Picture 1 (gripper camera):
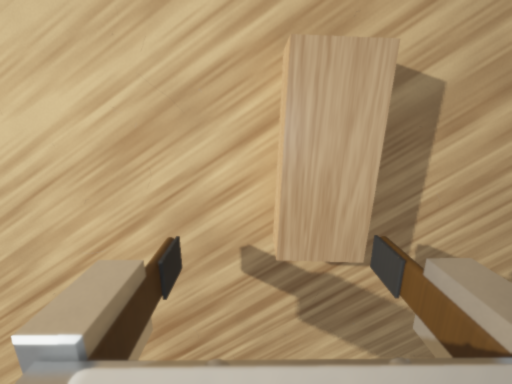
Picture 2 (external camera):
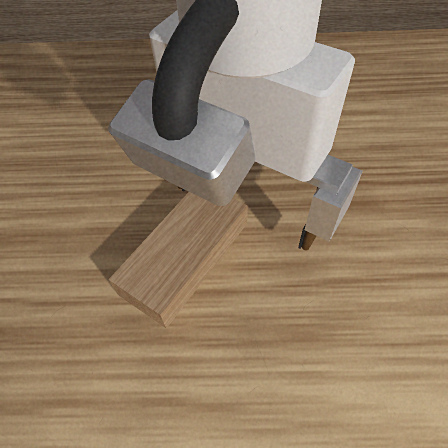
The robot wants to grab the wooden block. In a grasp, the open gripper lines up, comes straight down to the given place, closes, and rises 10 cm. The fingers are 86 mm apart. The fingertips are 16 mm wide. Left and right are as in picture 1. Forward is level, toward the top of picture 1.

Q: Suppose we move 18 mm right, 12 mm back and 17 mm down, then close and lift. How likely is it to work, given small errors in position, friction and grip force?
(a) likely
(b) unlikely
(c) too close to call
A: c
